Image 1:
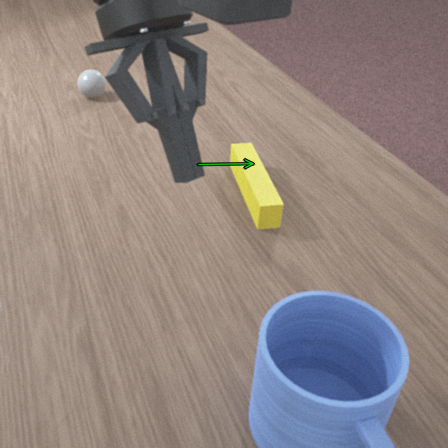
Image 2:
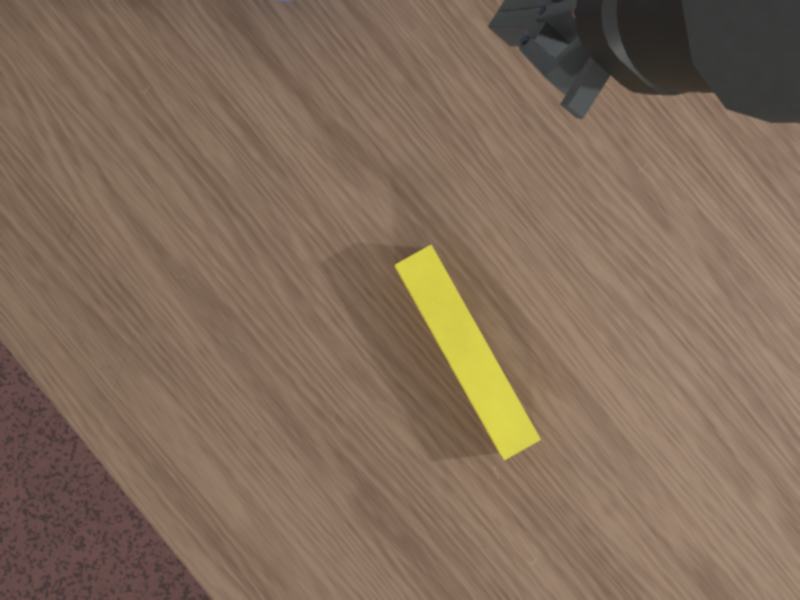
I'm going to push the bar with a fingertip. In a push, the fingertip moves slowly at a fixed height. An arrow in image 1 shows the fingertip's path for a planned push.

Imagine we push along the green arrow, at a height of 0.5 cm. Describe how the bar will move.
It slides, and turns clockwise by about 25° (seen from above).
